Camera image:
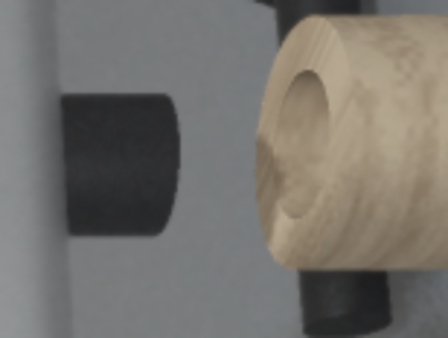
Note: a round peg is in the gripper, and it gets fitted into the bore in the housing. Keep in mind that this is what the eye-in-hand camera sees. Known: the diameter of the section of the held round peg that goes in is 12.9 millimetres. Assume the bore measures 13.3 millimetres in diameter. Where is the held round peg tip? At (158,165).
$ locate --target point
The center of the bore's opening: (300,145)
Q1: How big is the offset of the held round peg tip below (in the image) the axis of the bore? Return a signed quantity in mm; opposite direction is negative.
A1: +1.8

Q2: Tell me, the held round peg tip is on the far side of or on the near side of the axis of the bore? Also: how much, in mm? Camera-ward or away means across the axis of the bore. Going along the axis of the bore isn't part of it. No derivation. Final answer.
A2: 0.7 mm to the far side
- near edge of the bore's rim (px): (329,144)
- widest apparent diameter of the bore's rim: 150 px
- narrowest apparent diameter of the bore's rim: 55 px
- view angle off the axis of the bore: 68.7°
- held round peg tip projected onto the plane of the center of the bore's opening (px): (295,165)
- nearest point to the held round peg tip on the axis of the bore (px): (161,146)
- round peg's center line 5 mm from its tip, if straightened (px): (104,166)
